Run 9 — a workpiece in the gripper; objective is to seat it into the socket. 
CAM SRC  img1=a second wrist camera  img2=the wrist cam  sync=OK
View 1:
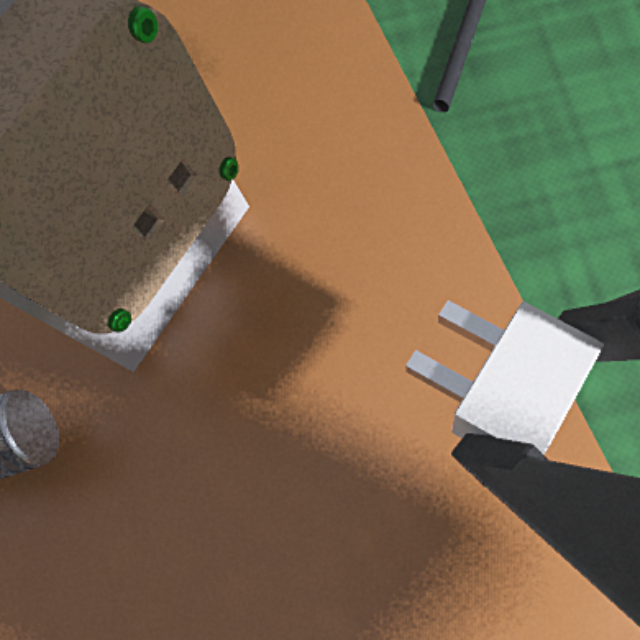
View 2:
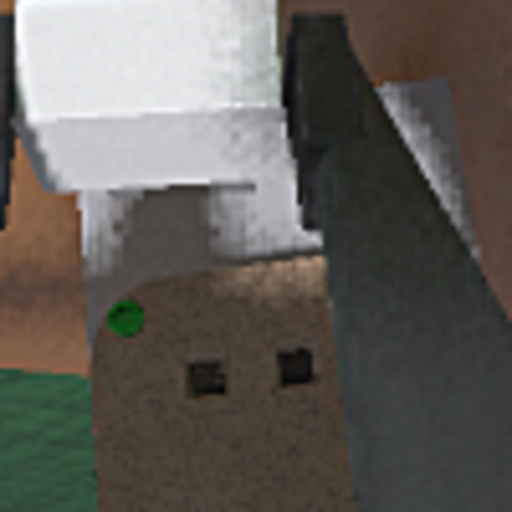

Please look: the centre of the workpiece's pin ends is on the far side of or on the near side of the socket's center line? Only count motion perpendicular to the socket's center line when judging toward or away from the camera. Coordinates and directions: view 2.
Far side
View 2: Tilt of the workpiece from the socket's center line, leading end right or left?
Left
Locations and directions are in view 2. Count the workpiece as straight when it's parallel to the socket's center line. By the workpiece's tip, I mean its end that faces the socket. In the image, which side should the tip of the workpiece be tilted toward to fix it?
Right
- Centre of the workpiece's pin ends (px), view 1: [427, 336]
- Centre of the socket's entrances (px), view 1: [165, 200]
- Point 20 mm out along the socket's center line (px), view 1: [245, 240]
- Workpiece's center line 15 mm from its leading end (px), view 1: [496, 373]
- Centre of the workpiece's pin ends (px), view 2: [182, 179]
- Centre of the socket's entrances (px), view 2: [250, 370]
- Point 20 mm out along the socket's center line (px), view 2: [232, 323]
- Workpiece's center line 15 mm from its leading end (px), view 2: [164, 117]
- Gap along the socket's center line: 61.5 mm
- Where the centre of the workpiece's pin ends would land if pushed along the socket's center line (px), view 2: [249, 354]
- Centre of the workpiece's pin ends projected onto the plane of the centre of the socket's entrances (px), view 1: [170, 206]
